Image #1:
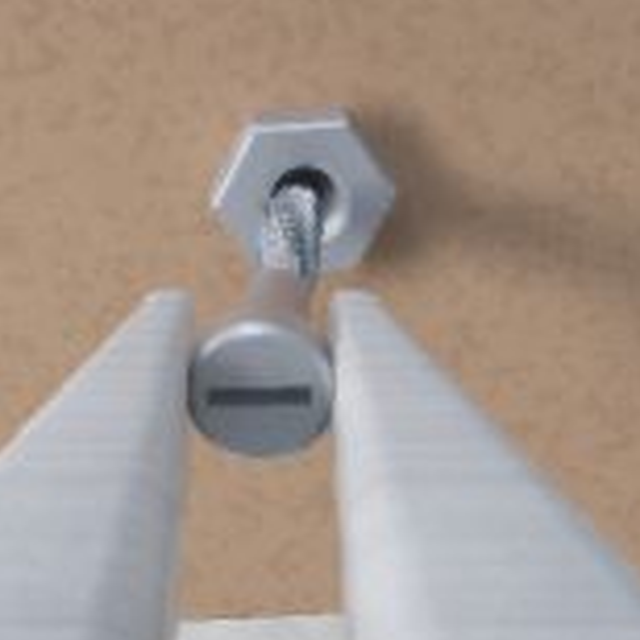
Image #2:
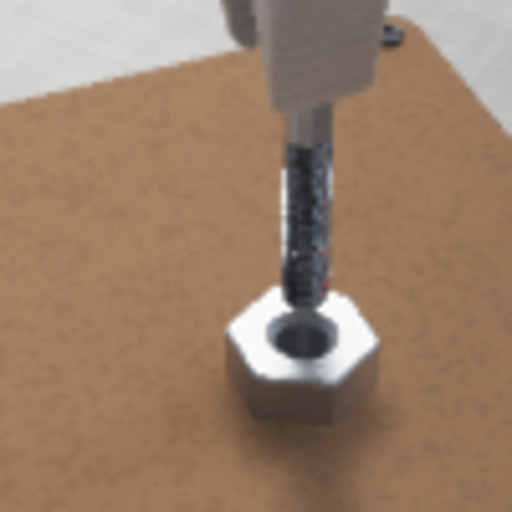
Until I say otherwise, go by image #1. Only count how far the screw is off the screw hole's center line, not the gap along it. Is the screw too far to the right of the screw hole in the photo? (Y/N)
N

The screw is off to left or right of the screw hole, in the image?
Left

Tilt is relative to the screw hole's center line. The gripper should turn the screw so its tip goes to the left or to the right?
So the tip goes to the left.
